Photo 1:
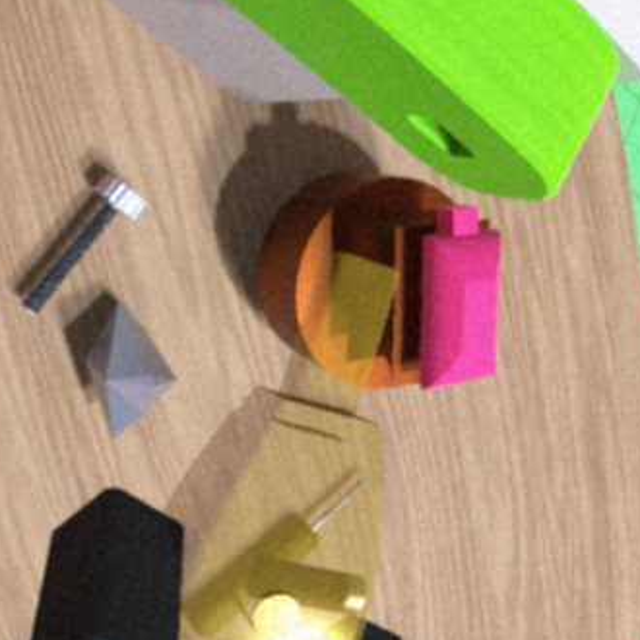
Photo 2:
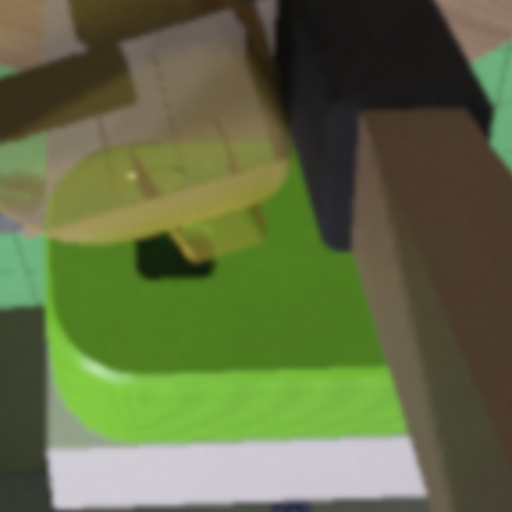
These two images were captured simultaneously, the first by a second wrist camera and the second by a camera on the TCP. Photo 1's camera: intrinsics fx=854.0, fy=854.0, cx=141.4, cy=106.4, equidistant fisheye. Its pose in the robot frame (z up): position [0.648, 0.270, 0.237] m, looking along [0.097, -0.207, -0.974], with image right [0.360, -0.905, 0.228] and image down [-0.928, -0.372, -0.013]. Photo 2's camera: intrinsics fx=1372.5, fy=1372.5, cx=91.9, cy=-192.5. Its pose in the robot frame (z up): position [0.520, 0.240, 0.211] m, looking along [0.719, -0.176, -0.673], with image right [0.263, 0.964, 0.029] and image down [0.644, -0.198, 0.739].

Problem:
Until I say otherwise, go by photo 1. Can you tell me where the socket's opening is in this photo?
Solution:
(441, 136)
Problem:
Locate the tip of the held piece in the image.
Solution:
(362, 261)
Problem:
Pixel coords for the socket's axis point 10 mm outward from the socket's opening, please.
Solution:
(401, 201)
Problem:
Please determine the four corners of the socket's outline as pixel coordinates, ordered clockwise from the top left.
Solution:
(403, 115), (430, 115), (478, 158), (450, 156)
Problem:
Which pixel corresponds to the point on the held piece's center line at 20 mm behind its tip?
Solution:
(309, 426)
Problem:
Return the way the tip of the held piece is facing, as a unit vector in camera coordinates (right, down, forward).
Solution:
[0.32, -0.93, 0.20]
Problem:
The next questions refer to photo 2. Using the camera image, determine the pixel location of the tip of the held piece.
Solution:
(223, 226)
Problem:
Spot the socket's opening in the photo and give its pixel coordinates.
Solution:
(174, 251)
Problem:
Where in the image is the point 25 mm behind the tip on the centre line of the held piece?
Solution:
(166, 136)
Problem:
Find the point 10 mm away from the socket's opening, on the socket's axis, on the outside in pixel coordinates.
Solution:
(177, 212)
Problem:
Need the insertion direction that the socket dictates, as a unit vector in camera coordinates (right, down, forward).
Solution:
[0.01, 0.67, 0.74]
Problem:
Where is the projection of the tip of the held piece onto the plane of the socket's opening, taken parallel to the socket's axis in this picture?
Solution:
(213, 307)
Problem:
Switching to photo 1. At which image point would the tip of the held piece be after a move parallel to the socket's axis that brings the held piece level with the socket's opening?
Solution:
(449, 119)
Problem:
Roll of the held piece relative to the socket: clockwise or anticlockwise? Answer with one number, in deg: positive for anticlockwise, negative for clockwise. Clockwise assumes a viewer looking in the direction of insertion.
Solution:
9
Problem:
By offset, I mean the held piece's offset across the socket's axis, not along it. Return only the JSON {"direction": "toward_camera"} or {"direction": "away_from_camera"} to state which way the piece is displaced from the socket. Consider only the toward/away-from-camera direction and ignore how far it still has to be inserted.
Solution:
{"direction": "toward_camera"}
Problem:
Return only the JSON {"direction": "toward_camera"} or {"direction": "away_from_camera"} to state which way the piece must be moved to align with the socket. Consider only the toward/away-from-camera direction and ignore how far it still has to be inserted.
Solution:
{"direction": "away_from_camera"}
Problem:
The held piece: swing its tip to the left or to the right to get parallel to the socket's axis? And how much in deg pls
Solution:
16° right
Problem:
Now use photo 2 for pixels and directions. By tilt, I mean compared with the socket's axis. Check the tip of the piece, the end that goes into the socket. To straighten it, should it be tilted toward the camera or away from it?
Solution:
Toward the camera
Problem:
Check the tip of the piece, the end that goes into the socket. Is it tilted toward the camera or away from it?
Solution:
Away from it
